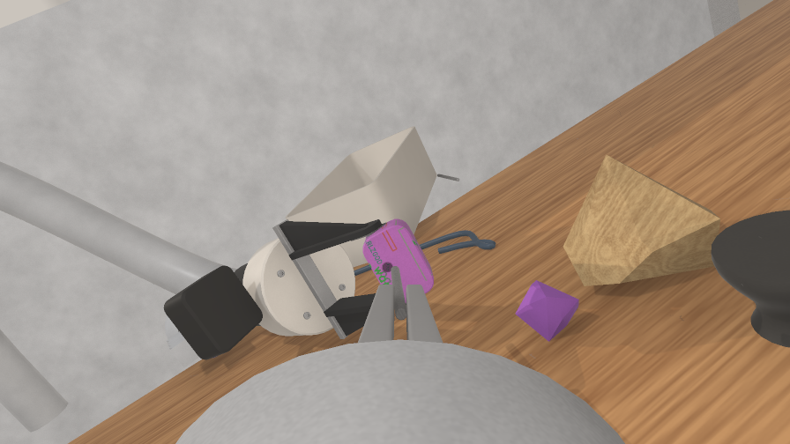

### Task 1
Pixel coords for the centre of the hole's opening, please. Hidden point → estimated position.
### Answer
x=387, y=267
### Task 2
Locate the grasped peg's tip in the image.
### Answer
x=395, y=269
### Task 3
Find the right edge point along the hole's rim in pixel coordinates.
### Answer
x=392, y=268
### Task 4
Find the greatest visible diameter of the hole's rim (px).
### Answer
10 px
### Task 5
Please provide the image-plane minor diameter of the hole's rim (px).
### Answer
10 px
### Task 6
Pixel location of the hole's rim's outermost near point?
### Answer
x=387, y=262
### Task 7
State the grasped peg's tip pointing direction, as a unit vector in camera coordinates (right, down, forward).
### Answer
[-0.05, -0.16, 0.99]
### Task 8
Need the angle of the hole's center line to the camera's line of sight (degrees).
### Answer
17 deg
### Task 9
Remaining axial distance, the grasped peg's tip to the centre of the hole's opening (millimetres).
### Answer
11.5 mm
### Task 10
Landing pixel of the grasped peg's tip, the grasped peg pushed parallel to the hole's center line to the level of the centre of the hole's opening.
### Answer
x=395, y=263
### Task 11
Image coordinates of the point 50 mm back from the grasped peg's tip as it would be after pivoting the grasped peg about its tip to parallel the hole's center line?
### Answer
x=393, y=307
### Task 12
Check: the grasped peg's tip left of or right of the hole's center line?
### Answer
Right
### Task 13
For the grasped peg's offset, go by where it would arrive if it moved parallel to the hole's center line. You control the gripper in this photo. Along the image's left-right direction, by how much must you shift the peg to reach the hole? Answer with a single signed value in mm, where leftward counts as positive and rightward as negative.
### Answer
+3.9 mm
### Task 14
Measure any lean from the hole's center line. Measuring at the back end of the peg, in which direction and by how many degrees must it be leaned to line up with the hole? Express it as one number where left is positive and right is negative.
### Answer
+2°
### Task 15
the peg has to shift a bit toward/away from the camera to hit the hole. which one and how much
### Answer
away, 2.5 mm
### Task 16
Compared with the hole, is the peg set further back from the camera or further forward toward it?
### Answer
Further forward
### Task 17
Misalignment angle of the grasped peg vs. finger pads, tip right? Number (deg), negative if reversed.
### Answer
-3
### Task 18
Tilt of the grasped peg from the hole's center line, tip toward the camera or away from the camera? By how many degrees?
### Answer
Away, 3 deg
